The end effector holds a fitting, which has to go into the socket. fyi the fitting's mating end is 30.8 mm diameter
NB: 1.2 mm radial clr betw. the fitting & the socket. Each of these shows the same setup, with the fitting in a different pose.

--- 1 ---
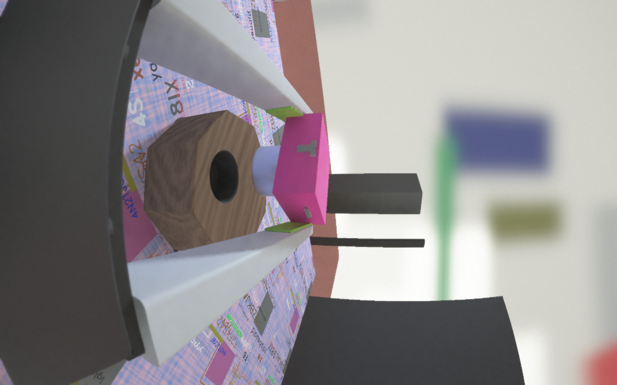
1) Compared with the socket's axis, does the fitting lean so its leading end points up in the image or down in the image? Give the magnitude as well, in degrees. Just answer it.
1 deg up

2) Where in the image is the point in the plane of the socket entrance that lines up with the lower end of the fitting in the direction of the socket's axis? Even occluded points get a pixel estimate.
(225, 172)

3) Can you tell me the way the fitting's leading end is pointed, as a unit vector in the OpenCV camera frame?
[-0.98, -0.01, 0.19]

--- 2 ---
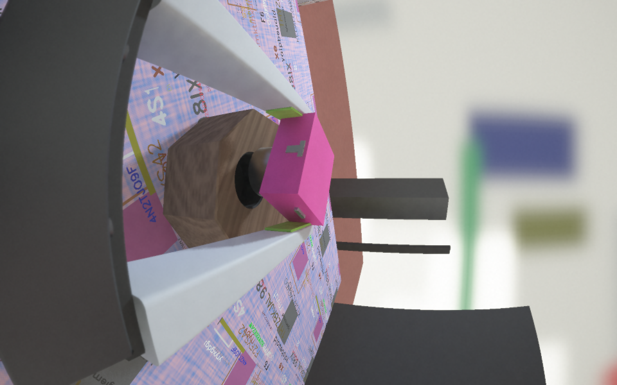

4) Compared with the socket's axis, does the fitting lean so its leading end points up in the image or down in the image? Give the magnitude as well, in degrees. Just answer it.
0 deg

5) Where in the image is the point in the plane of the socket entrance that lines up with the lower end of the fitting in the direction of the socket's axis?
(257, 172)

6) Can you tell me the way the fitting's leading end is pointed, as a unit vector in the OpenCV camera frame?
[-0.93, -0.01, 0.37]

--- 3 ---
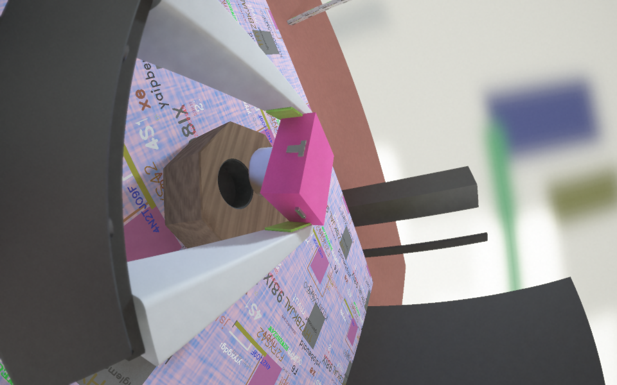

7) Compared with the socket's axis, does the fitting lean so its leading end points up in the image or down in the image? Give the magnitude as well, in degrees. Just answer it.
11 deg up

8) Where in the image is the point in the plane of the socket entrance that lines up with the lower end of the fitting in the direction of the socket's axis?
(236, 179)

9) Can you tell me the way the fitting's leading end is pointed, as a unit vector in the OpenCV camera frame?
[-0.94, 0.00, 0.35]

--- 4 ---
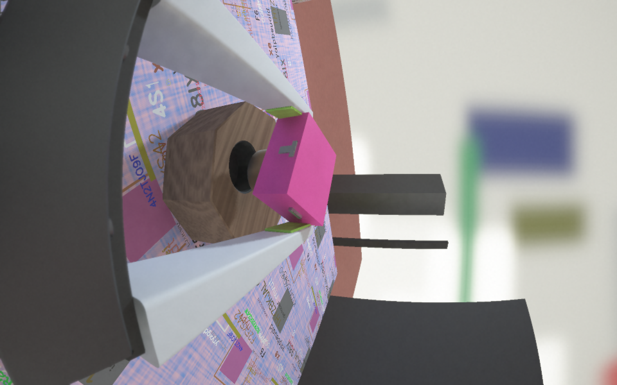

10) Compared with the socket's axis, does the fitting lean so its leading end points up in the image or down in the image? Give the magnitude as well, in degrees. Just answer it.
2 deg down

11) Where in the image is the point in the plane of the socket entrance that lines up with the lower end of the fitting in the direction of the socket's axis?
(247, 174)

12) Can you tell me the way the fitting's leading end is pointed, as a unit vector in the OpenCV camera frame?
[-0.88, 0.02, 0.47]

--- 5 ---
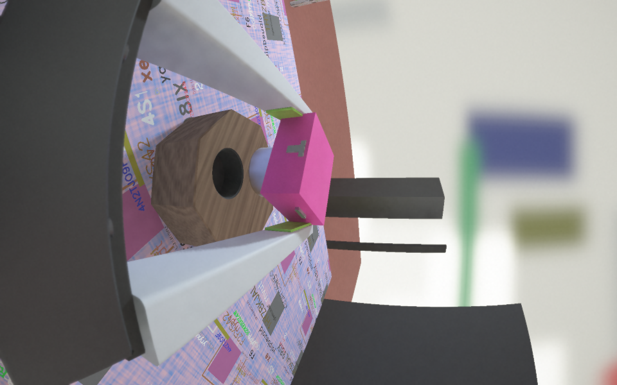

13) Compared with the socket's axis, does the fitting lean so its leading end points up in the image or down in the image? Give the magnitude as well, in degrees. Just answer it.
0 deg

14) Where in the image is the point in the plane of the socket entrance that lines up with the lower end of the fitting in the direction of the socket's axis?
(229, 173)

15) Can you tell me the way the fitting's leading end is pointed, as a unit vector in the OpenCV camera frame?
[-0.94, 0.00, 0.35]

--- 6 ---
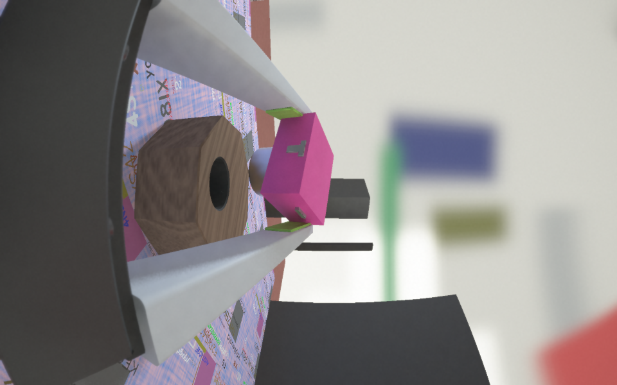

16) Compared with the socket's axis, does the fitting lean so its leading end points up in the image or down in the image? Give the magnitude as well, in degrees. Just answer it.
1 deg down

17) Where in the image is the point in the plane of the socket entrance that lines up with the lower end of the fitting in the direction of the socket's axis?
(221, 172)

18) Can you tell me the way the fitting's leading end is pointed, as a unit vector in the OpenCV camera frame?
[-0.94, 0.00, 0.35]

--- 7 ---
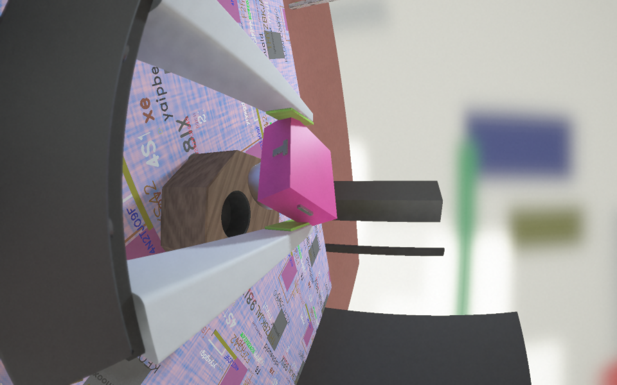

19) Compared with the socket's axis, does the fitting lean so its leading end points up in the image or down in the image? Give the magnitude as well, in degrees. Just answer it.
18 deg down

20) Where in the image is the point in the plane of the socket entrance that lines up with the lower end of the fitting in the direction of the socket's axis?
(235, 187)

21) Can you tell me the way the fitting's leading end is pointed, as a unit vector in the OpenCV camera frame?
[-0.82, 0.32, 0.48]

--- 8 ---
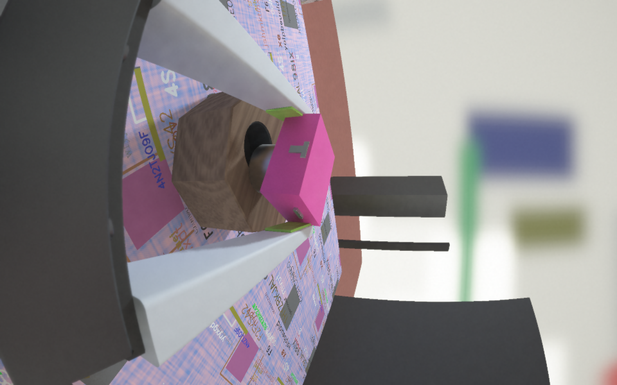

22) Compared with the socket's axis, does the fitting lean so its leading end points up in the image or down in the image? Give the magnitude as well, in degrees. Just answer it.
5 deg up

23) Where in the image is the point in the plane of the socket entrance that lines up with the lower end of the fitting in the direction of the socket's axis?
(259, 168)

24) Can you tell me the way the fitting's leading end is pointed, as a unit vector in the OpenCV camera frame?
[-0.94, -0.08, 0.33]
